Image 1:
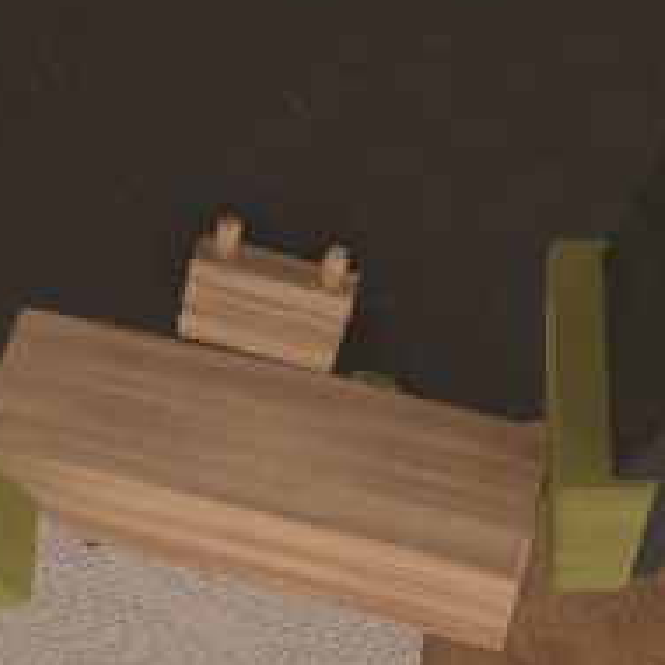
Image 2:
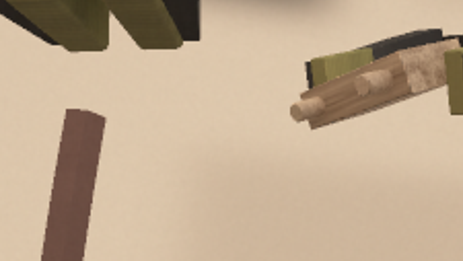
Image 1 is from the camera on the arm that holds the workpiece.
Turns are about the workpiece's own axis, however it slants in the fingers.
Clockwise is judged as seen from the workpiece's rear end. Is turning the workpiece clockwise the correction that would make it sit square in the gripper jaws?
No
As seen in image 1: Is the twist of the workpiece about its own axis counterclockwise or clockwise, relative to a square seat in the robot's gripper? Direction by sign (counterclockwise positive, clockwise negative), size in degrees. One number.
-16
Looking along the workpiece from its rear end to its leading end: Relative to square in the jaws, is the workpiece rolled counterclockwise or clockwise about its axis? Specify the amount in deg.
16 degrees clockwise
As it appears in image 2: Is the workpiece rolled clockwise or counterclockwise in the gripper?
Counterclockwise
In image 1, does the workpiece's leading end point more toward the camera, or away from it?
Away
